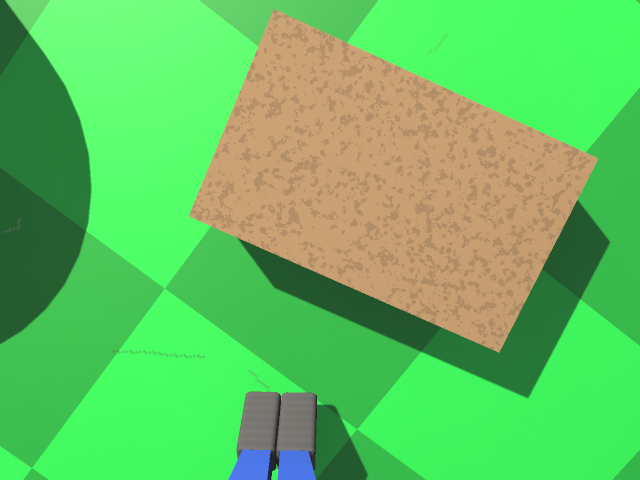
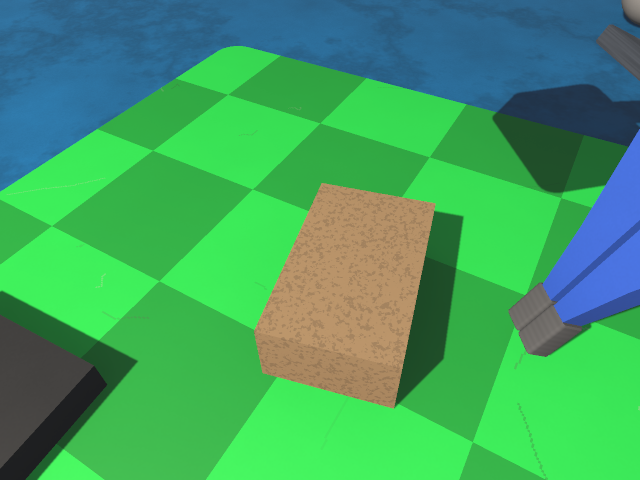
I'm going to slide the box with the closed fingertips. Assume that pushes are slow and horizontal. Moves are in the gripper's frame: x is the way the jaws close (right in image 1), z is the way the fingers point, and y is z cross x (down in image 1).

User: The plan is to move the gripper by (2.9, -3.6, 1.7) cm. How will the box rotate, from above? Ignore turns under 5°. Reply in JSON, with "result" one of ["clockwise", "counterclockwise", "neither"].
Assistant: {"result": "counterclockwise"}
